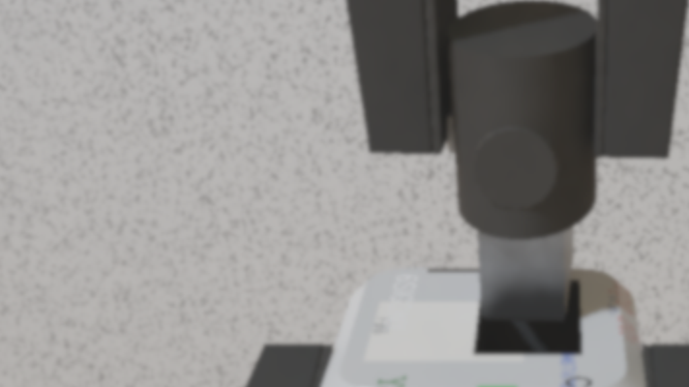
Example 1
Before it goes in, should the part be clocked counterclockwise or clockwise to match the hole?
counterclockwise
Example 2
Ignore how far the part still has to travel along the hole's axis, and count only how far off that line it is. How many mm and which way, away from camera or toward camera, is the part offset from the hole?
7 mm away from the camera.
